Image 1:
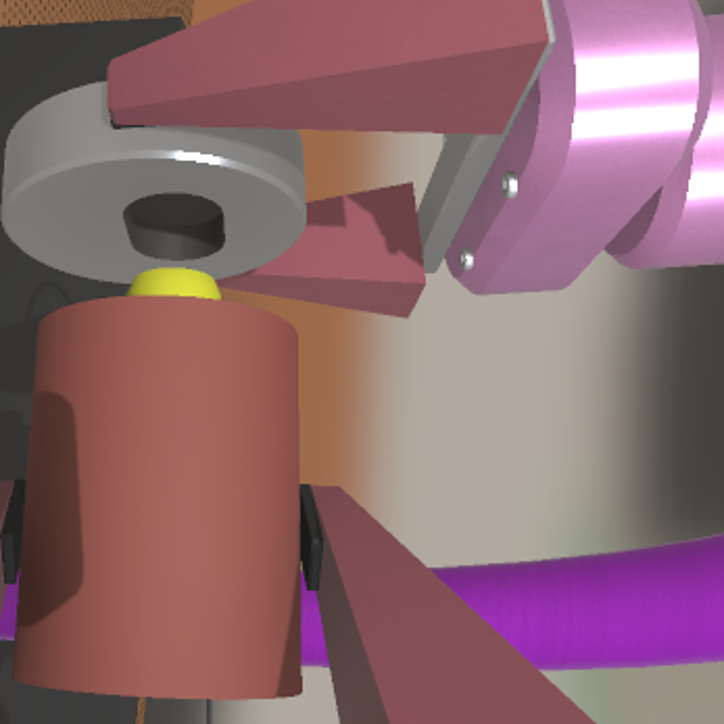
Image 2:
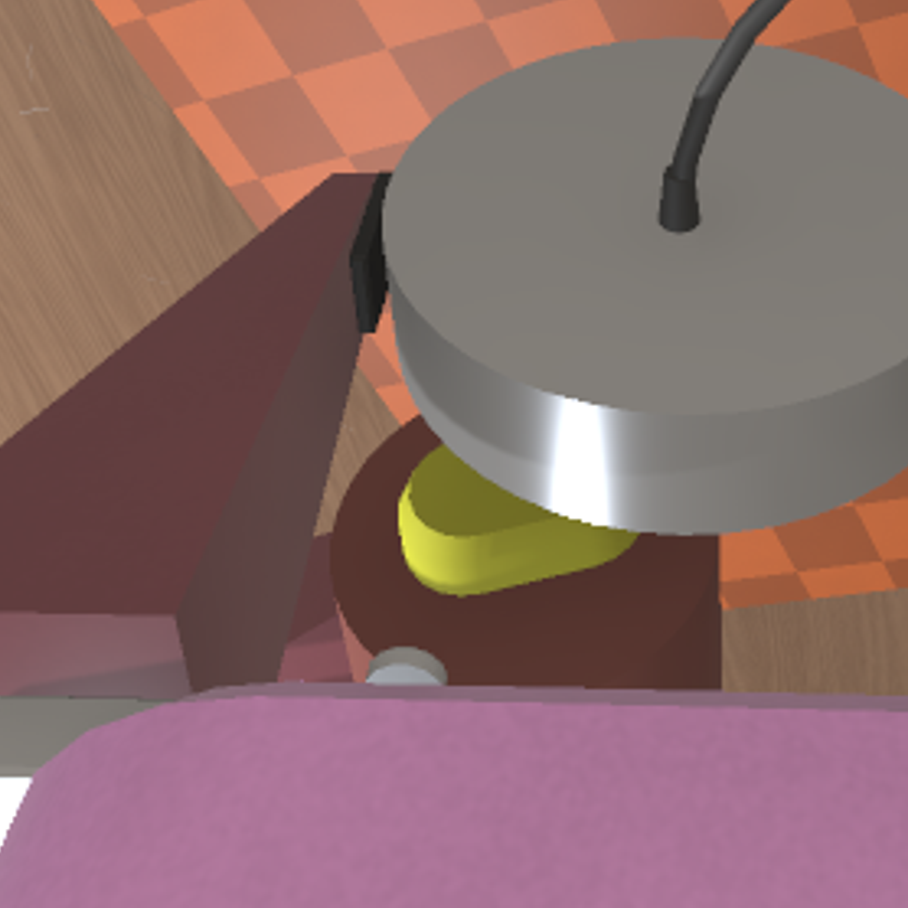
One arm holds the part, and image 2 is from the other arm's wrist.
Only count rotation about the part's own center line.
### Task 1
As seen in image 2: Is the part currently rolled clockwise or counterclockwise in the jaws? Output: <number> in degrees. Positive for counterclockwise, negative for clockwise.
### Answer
+11
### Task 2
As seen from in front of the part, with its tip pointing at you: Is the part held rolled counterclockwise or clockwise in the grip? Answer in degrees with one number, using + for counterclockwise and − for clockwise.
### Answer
+11
